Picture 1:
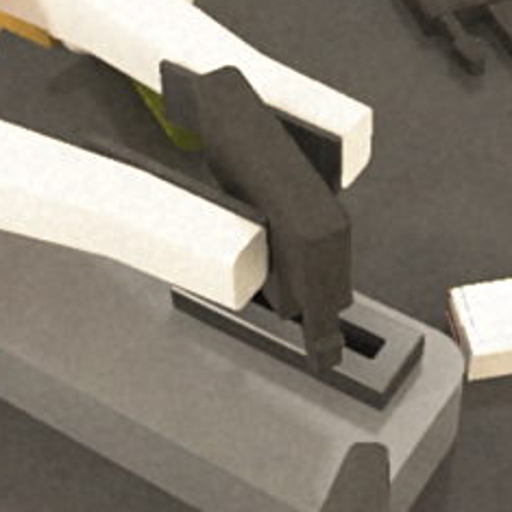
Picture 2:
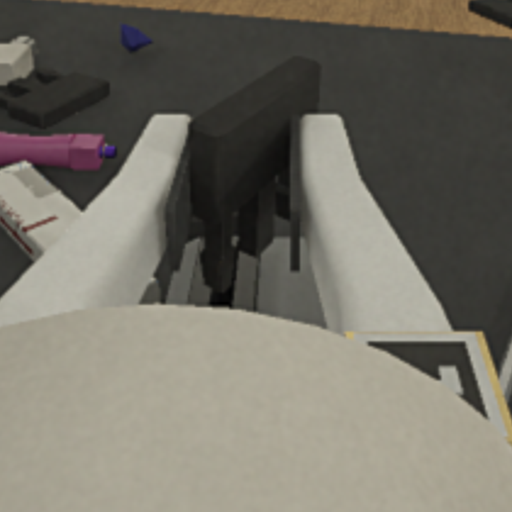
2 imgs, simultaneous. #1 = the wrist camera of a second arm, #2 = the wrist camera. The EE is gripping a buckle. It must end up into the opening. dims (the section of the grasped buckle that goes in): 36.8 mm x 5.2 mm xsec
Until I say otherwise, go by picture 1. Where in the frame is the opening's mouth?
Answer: [295, 309]
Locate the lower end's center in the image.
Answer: [285, 303]
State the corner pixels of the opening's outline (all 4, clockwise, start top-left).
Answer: [223, 260], [388, 340], [372, 361], [206, 279]
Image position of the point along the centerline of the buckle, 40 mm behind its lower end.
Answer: [267, 144]
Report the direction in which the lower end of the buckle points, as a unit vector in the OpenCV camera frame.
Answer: [0.04, 0.61, 0.79]
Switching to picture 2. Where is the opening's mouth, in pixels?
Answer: [221, 298]
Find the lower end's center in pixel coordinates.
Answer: [255, 247]
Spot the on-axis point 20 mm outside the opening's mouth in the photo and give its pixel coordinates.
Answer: [219, 226]
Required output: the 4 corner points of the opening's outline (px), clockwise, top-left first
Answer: [217, 248], [239, 248], [226, 360], [199, 360]
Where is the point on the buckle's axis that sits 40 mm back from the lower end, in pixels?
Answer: [261, 89]
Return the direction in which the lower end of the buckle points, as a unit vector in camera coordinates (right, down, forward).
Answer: [-0.05, 0.91, 0.41]
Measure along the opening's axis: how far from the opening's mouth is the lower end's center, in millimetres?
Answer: 12.0 mm
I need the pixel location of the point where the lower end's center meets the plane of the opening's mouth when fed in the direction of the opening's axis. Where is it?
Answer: [255, 289]
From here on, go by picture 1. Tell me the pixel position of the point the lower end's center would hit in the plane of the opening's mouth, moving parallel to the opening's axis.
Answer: [288, 344]
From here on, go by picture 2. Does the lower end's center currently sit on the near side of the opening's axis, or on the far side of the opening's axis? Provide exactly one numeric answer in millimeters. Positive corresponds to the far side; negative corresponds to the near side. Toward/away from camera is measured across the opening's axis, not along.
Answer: 2.6
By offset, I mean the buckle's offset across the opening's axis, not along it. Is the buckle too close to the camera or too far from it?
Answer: Too far
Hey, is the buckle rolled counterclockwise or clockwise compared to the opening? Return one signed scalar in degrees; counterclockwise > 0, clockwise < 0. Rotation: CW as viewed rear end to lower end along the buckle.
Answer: -30
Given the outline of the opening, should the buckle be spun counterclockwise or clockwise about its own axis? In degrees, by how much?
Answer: counterclockwise, 30°
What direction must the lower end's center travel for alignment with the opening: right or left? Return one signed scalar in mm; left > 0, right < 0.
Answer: 7.9
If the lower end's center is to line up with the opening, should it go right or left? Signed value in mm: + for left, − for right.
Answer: 7.9
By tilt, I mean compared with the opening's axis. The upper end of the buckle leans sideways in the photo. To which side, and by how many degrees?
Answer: Right, 2°
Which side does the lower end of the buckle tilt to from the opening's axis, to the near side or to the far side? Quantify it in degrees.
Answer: far side, 1°
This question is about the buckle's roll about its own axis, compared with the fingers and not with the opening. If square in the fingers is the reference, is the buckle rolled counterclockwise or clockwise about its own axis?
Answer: clockwise
